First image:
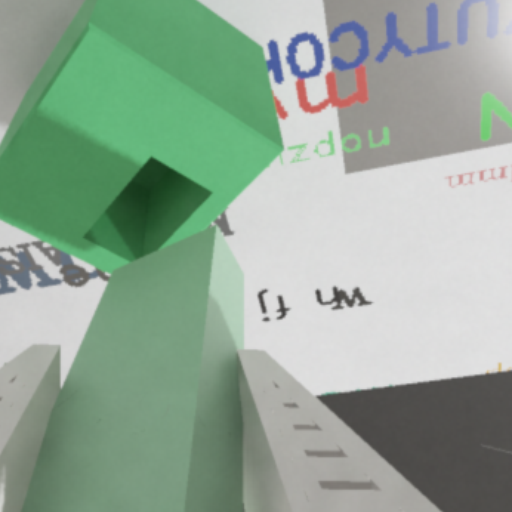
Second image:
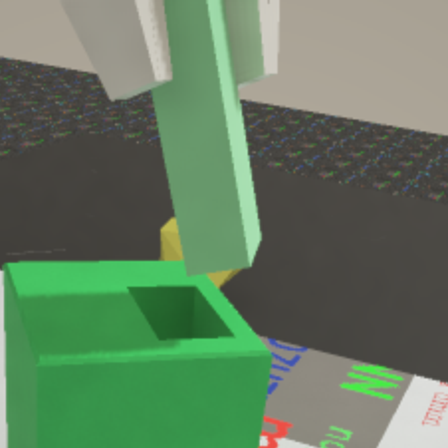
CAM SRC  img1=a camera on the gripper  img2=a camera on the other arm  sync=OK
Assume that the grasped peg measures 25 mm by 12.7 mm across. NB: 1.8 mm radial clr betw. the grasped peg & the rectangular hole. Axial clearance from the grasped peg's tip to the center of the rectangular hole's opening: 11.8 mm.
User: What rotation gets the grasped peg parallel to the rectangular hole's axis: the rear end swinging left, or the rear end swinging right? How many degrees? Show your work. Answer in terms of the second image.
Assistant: Tip at [225, 256]
30 mm back along its center line: [199, 103]
If it were straight, that would be at [243, 103]
The difference has a component of 43.3 px left
At about 5.17 px/mm, that's 43.3 / 5.17 = 8.4 mm
Its rear end leans asin(8.4 / 30) = 16° that way, so its tip points right
Final answer: 16° right
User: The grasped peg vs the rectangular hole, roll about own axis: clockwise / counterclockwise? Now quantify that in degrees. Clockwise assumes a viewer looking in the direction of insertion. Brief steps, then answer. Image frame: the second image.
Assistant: Across its tip, its midline runs from [196, 261] to [255, 251]
Matched to the rectangular hole, that would run from [197, 263] to [254, 249]
So it's rolled about 25° clockwise
Final answer: 25° clockwise
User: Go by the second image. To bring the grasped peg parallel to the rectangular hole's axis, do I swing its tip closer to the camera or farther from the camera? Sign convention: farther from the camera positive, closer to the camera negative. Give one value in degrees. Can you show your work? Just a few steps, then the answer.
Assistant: If it were straight, the grasped peg would be seen about 71° from end-on
It's seen about 78° from end-on
Its rear end leans 78 - 71 = 7° farther from the camera, so its tip points closer to the camera
Final answer: 7
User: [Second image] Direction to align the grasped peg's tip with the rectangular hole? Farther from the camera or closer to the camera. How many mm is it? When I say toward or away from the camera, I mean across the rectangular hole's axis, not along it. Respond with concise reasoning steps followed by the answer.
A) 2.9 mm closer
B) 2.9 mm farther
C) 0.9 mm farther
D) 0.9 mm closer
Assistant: The second image: tip at [225, 256], rectangular hole at [178, 310]
The first image: tip at [177, 272], rectangular hole at [145, 215]
Let g be the gap along the axis, d the offset away from the second image's camera, and s the offset to the right in the second image
s ≈ 8.8 mm
In the second image it looks 12.0 mm out along the axis: 0.93 g + 0.38 d - 0.01 s = 12.0
In the first image it looks 11.1 mm out along the axis: 0.65 g - 0.51 d + 0.56 s = 11.1
Solving: g = 11.8 mm, d = 2.9 mm
Final answer: A
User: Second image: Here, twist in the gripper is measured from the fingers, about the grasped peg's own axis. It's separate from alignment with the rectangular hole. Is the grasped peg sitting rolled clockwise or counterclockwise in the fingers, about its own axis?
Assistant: counterclockwise
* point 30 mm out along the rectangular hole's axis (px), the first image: [133, 323]
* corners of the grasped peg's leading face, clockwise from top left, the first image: [112, 270], [216, 224], [244, 274], [141, 317]
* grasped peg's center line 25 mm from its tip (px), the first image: [161, 344]
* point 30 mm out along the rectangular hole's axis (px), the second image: [191, 166]
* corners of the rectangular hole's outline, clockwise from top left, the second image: [126, 286], [195, 285], [236, 337], [158, 340]
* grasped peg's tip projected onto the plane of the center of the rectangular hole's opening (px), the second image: [219, 309]
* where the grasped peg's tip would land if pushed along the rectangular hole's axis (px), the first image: [179, 234]
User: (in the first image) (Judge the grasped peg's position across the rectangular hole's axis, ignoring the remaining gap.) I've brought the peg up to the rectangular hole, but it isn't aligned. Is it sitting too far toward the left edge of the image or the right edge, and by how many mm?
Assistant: The right edge, 7.9 mm
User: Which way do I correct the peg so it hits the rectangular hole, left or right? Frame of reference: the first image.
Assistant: left
